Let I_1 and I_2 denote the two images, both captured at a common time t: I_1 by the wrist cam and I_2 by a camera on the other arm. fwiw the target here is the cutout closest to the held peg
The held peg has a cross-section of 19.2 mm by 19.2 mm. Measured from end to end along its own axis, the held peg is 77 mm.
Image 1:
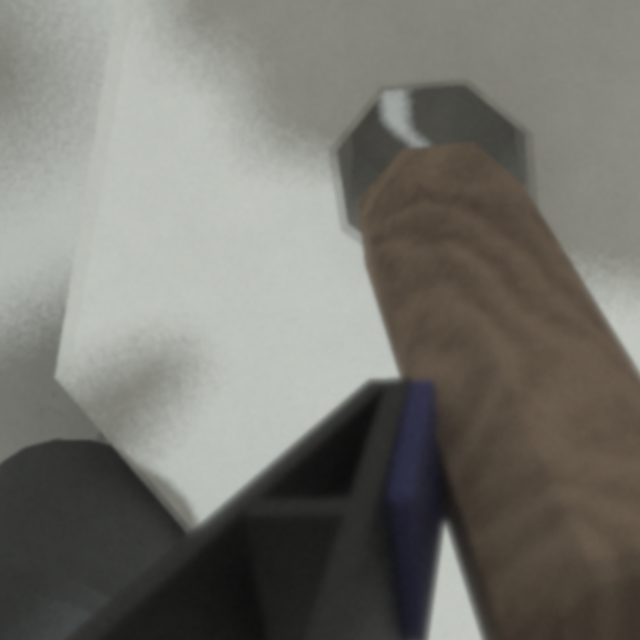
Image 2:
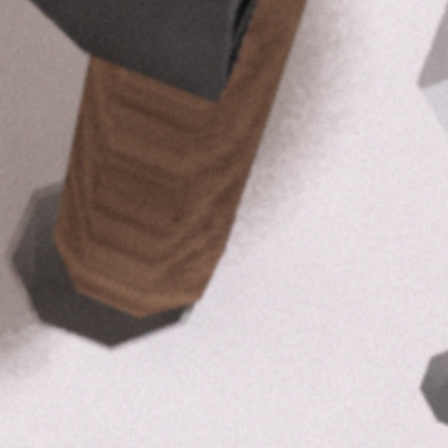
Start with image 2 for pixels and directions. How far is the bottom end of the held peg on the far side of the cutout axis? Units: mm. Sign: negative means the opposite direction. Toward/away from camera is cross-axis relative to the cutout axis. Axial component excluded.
-0.5

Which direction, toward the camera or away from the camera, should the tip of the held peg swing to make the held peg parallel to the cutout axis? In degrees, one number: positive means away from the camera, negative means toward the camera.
8

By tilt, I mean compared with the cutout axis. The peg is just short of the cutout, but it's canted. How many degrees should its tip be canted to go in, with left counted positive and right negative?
-3°
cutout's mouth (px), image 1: (435, 182)
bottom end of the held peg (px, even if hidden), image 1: (441, 220)
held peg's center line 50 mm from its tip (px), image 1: (547, 451)
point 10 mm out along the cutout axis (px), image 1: (437, 215)
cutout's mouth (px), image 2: (108, 256)
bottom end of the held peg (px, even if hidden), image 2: (137, 250)
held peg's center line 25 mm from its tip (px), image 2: (172, 120)
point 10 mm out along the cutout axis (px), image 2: (114, 217)
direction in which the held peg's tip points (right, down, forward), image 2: [-0.08, 0.51, 0.86]
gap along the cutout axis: 3.6 mm
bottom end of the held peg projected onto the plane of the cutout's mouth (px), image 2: (135, 263)
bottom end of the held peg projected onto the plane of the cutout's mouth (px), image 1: (440, 208)

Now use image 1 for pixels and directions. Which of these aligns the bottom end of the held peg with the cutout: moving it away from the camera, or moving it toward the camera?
toward

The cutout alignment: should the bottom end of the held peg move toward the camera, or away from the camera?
toward

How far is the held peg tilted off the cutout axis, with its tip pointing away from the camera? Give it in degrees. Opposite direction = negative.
-1

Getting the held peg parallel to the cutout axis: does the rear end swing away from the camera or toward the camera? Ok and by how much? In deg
toward, 1°
